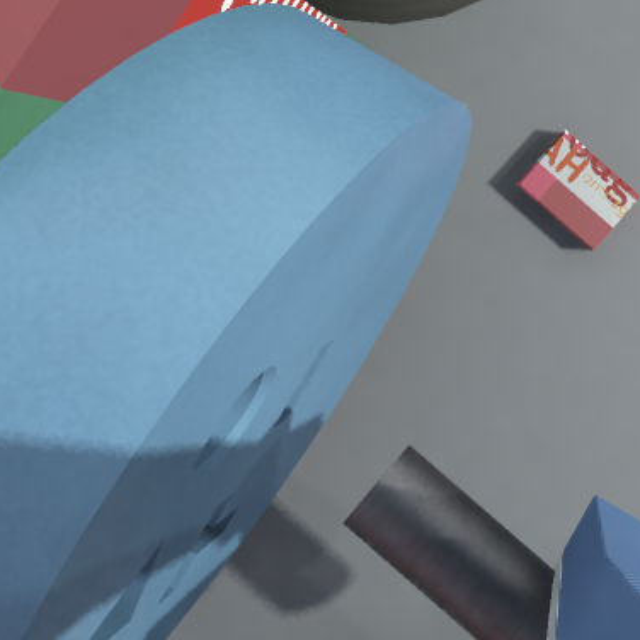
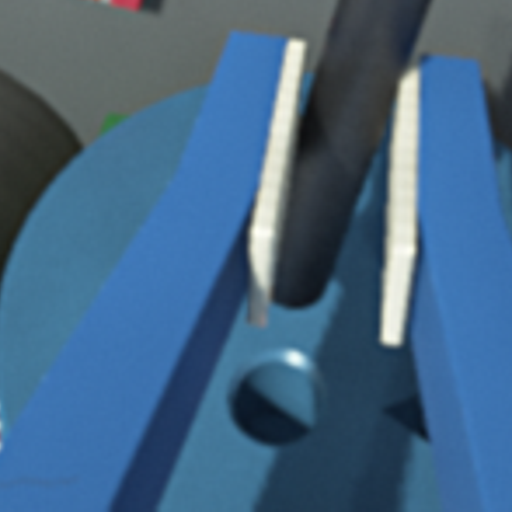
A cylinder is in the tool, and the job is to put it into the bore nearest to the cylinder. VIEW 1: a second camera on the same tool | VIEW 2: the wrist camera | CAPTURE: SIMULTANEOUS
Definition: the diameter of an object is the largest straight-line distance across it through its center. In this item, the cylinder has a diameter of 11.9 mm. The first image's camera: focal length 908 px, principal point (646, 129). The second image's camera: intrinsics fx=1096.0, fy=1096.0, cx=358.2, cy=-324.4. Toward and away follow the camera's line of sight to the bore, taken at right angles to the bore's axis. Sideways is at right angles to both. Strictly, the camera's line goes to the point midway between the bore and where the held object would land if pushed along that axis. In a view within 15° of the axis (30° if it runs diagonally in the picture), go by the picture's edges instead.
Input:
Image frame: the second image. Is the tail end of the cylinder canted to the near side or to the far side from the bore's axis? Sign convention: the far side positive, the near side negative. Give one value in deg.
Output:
-1.0
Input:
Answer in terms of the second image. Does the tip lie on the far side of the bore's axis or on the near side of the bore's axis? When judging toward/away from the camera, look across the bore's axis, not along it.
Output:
Far side
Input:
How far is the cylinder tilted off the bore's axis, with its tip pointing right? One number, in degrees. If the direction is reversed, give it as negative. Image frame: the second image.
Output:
-10.1
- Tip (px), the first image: (376, 483)
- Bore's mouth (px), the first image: (235, 422)
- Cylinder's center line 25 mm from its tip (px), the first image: (524, 611)
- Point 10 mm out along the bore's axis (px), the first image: (306, 464)
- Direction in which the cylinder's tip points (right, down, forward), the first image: [-0.76, -0.65, 0.02]
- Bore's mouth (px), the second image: (277, 396)
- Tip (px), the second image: (290, 273)
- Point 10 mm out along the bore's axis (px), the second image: (281, 349)
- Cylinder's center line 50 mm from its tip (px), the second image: (379, 13)
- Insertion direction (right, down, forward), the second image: [-0.09, 0.93, 0.35]
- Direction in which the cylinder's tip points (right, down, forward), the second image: [-0.26, 0.89, 0.36]
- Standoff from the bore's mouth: 18.2 mm
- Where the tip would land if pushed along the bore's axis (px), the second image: (282, 358)
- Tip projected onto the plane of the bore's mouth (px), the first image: (254, 411)
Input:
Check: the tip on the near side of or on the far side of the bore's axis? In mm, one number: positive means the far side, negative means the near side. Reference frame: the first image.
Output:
5.7
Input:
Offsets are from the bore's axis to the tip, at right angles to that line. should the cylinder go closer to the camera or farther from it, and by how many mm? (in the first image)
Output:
closer to the camera, 5.7 mm
